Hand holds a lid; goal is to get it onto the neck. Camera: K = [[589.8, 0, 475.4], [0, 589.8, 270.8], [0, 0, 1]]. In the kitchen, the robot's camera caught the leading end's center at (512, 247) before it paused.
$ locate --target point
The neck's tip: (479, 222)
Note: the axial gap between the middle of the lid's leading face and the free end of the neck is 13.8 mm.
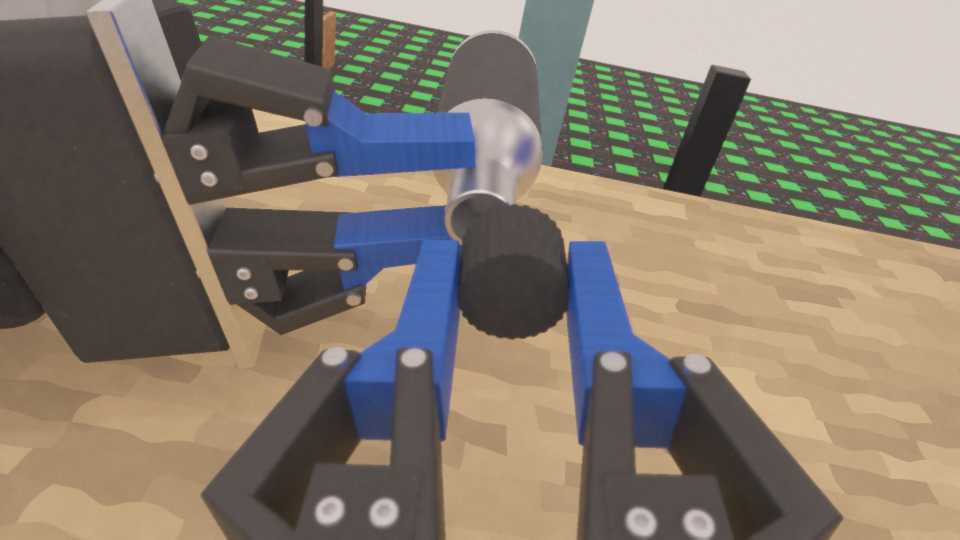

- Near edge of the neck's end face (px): (480, 192)
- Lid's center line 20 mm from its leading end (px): (513, 297)
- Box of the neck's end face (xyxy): [445, 192, 514, 249]
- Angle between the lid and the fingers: 1°
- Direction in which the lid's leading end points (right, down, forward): [0.04, -0.62, 0.78]
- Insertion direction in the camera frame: [0.06, -0.64, 0.77]
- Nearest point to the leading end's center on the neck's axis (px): (477, 251)
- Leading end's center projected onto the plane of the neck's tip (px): (513, 218)

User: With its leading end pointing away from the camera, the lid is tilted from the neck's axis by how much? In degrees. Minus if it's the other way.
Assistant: +1

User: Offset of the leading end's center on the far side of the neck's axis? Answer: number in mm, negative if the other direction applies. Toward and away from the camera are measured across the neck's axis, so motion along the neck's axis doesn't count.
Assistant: -2.0

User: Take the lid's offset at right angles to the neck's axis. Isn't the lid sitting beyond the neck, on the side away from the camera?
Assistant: No
